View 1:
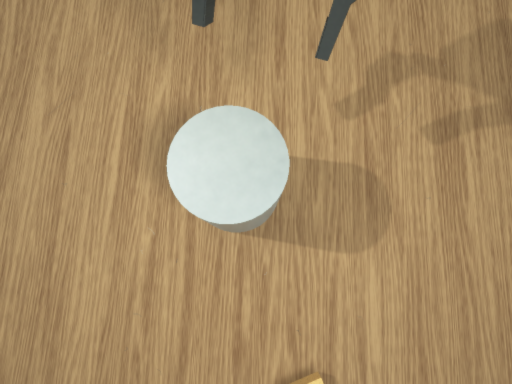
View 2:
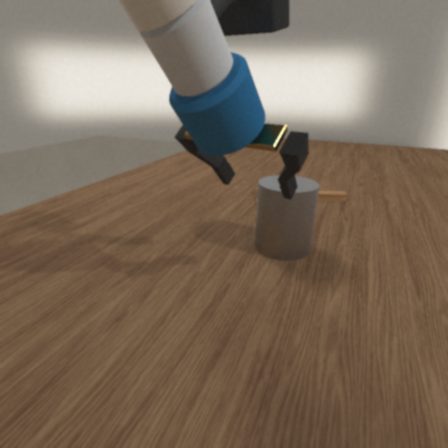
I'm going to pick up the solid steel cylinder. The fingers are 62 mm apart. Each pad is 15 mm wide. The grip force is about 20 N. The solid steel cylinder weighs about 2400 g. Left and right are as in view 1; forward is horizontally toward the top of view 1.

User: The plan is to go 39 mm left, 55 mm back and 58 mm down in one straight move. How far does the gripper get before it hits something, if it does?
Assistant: About 49 mm
